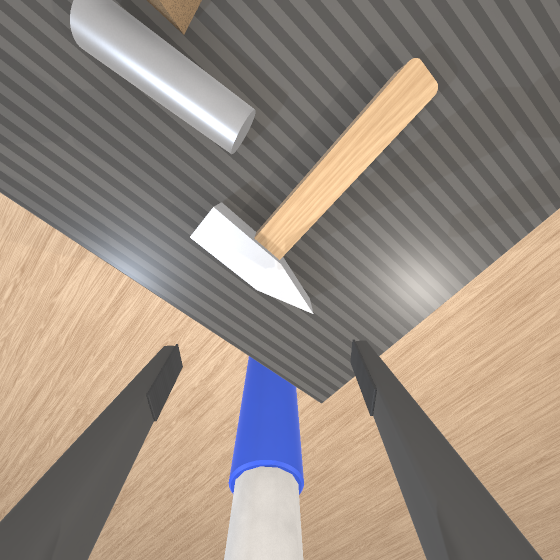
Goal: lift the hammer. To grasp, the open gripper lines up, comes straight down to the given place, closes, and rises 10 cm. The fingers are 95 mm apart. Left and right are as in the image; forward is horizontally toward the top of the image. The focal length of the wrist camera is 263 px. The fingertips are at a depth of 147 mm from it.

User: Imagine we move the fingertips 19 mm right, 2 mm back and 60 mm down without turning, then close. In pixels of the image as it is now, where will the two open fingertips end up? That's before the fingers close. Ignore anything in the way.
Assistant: (232, 306) and (355, 303)

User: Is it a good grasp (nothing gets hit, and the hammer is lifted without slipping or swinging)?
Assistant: No

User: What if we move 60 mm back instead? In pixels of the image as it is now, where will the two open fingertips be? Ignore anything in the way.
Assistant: (194, 430) and (341, 426)

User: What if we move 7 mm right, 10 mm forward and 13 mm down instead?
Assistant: (198, 326) and (359, 322)

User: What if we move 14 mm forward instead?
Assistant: (177, 334) and (353, 330)

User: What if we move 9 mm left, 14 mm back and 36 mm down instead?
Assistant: (187, 338) and (322, 334)

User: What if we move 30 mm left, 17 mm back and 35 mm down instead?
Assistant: (158, 343) and (293, 339)

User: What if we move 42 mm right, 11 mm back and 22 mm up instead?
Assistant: (253, 400) and (444, 396)

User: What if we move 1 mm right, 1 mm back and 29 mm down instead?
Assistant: (197, 327) and (341, 323)

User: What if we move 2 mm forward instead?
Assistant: (180, 352) and (351, 348)
